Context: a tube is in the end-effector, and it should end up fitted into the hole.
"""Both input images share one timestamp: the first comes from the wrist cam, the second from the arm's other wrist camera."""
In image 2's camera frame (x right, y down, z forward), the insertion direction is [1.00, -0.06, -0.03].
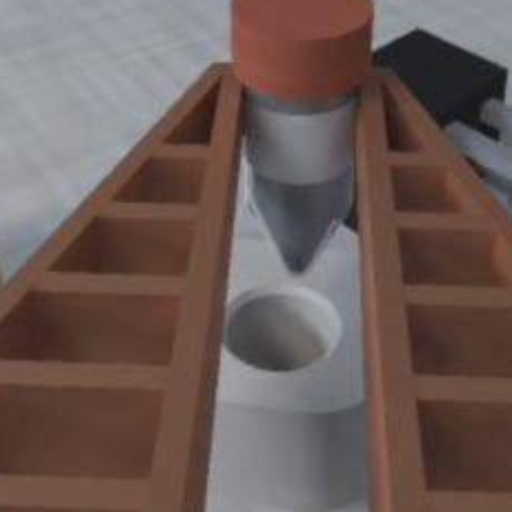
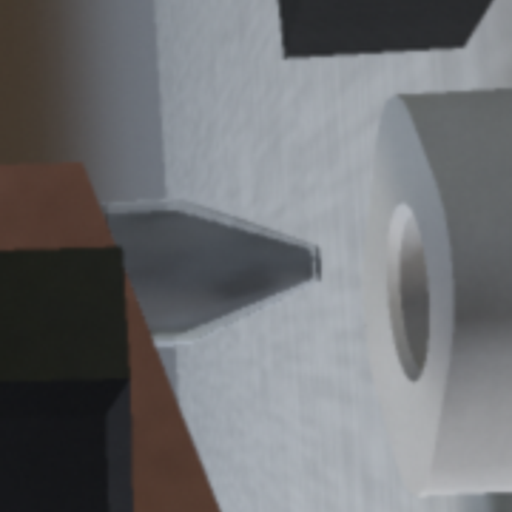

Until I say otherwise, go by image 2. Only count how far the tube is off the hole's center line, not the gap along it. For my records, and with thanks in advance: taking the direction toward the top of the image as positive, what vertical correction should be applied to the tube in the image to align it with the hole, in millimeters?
-3.5 mm
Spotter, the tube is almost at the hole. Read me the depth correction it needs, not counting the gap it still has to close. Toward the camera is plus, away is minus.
+1.0 mm
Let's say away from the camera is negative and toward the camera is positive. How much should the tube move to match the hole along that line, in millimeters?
+1.0 mm
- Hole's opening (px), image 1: (280, 325)
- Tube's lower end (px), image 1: (297, 269)
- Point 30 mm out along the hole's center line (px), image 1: (281, 163)
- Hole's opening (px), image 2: (406, 292)
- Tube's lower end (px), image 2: (318, 263)
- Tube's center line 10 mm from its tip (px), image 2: (221, 269)
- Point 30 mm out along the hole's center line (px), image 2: (115, 308)
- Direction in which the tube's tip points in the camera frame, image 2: [1.00, -0.06, -0.03]
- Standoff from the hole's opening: 8.7 mm
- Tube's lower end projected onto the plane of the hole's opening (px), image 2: (402, 259)
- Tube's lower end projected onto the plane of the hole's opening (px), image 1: (296, 313)
